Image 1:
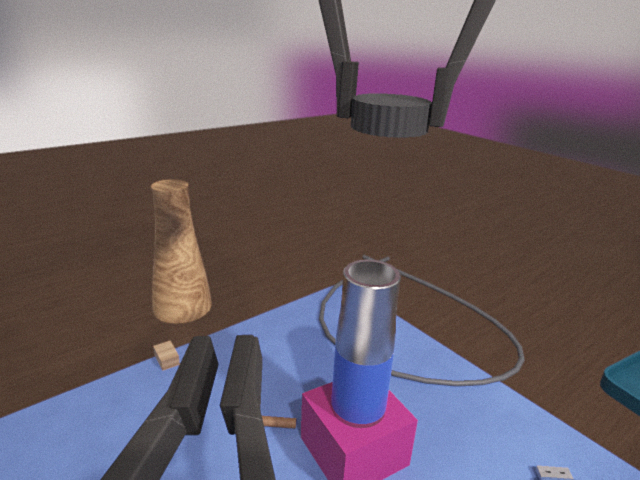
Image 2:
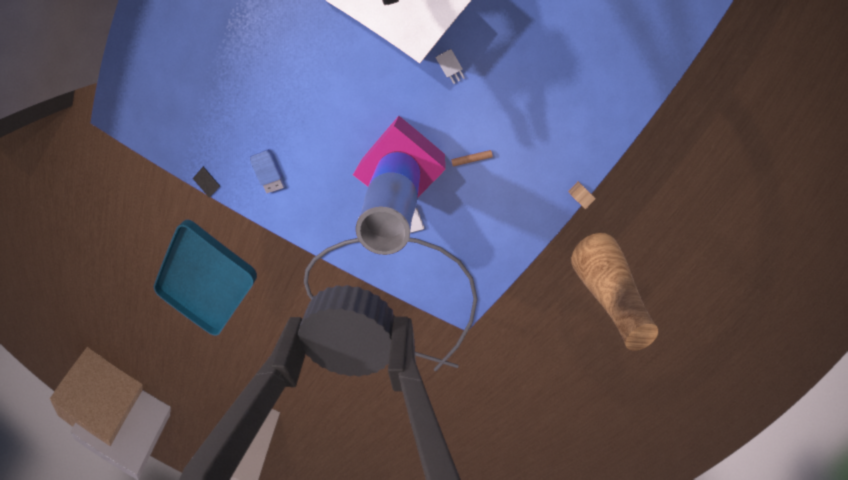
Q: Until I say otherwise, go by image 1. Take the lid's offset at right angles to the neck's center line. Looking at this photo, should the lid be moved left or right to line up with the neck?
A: It should be moved left.
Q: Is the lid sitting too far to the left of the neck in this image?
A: No
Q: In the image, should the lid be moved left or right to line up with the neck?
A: Left
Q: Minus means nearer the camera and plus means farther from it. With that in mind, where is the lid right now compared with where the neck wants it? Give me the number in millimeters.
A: -6.2 mm
